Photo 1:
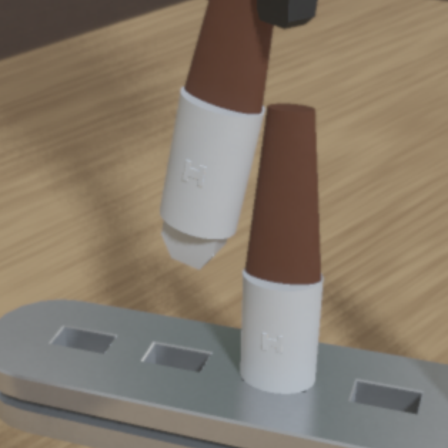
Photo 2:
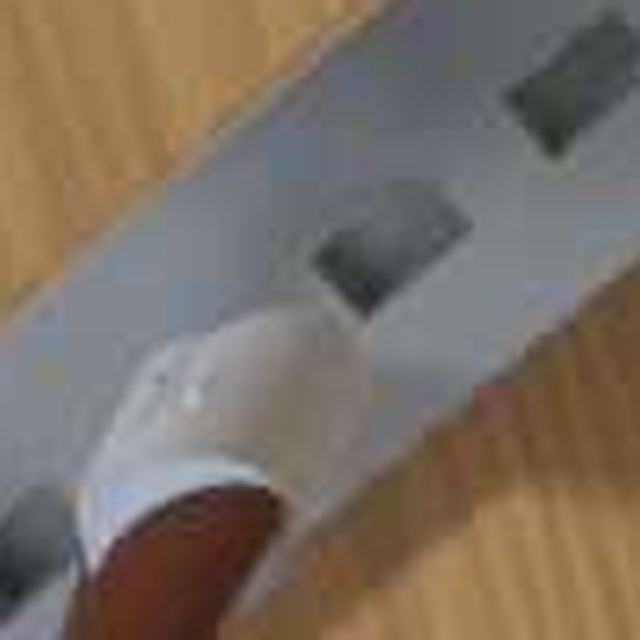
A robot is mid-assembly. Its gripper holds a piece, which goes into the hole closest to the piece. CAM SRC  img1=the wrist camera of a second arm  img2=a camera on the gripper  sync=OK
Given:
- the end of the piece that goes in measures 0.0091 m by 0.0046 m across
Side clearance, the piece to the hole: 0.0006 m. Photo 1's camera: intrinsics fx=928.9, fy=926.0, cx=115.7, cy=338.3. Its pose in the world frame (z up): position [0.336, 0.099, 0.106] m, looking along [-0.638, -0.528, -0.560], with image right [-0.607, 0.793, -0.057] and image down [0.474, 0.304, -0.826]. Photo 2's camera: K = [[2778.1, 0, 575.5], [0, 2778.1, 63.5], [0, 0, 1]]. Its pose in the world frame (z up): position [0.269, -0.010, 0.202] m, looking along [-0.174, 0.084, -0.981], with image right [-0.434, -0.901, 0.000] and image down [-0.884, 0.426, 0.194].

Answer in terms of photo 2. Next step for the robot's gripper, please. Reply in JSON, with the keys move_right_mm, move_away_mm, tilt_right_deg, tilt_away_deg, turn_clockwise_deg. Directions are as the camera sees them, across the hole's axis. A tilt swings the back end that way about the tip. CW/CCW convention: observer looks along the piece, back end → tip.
{"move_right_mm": 3.9, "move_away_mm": -1.5, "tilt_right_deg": 5, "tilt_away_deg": -10, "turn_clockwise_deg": -9}
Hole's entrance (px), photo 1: (176, 356)
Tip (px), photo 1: (189, 260)
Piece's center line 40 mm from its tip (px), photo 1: (241, 6)
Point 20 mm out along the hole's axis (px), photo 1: (174, 256)
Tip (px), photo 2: (303, 337)
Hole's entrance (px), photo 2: (391, 246)
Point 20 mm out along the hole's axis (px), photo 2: (370, 327)
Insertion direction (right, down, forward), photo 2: [0.00, -0.19, 0.98]
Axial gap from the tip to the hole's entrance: 21.1 mm
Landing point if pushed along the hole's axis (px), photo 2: (332, 250)
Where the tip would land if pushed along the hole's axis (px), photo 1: (190, 368)
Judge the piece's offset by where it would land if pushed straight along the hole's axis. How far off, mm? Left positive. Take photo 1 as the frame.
-2.4 mm
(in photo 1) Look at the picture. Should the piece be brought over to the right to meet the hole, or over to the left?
left
